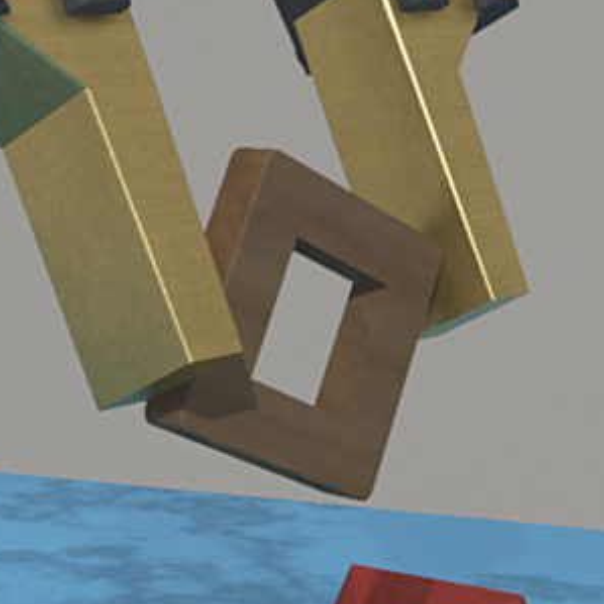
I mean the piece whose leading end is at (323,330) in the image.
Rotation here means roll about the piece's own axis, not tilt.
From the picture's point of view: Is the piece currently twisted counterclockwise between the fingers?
No
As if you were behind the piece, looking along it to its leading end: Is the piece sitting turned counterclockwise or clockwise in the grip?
Counterclockwise
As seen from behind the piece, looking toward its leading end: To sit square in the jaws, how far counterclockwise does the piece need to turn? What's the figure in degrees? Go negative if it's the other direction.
-26.7
